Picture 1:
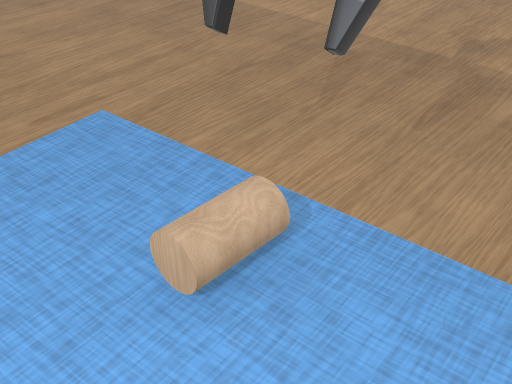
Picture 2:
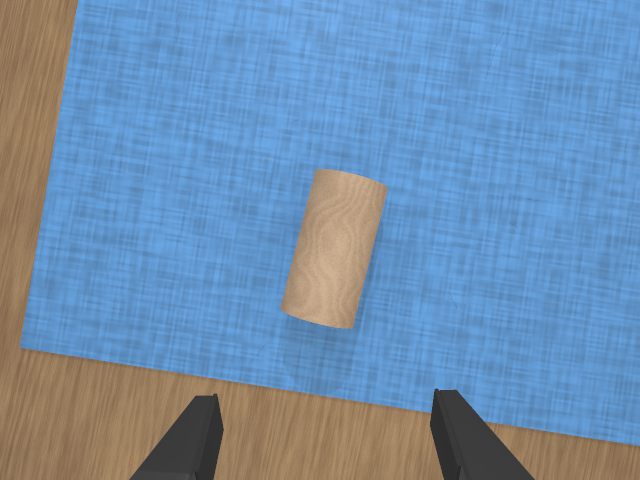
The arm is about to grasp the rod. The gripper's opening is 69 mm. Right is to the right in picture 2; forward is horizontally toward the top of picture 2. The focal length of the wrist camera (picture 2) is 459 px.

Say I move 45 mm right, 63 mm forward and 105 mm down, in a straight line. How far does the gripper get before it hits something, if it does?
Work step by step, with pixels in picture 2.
Path of the gripper's tip: (326, 409) to (405, 229)
Height above the table: 126 mm to 22 mm
After 101 mm, a finger hits the rod at (325, 271).
Answer: About 101 mm
